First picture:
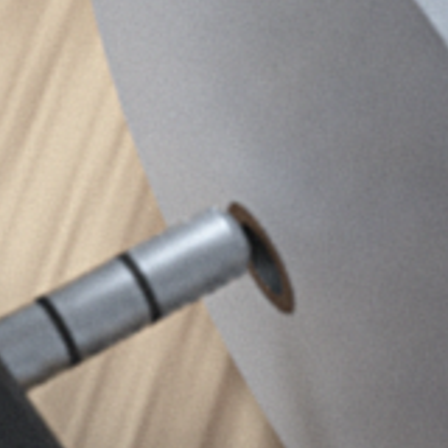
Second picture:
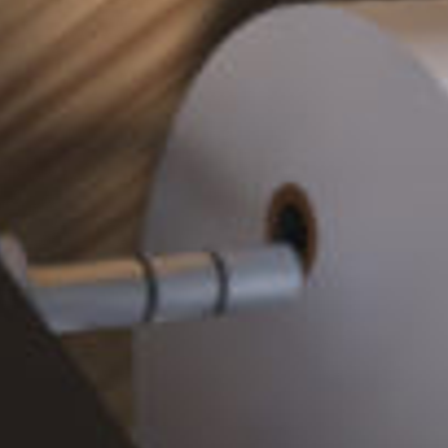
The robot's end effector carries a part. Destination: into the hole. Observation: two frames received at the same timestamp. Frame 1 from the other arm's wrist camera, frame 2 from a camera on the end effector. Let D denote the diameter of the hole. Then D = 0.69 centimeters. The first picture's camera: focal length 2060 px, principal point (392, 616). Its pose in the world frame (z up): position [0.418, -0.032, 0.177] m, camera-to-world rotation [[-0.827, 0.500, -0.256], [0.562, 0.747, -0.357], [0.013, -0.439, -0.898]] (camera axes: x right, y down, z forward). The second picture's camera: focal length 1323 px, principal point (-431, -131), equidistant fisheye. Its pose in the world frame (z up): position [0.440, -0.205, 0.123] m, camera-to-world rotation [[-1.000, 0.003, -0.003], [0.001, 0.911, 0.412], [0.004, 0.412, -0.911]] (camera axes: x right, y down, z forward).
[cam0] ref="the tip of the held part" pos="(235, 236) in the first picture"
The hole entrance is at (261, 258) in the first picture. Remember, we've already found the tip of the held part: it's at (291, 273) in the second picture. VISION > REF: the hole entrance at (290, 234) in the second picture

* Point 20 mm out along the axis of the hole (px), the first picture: (56, 369)
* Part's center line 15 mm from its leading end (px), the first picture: (77, 320)
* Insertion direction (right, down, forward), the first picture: [0.83, -0.50, 0.26]
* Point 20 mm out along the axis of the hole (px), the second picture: (116, 253)
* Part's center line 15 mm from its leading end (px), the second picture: (157, 288)
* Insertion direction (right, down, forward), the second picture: [1.00, 0.00, 0.00]
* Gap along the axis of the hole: 2.5 mm
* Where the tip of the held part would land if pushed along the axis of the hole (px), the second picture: (311, 270)
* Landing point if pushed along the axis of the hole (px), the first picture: (260, 223)

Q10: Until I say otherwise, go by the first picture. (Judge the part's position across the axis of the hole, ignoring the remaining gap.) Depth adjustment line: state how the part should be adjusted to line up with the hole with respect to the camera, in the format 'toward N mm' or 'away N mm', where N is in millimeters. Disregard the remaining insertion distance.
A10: away 4.6 mm

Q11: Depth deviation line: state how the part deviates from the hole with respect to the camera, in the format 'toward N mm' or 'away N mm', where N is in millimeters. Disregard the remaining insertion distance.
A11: toward 4.6 mm

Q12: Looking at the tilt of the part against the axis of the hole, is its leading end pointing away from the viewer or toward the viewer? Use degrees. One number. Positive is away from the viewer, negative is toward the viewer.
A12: 0
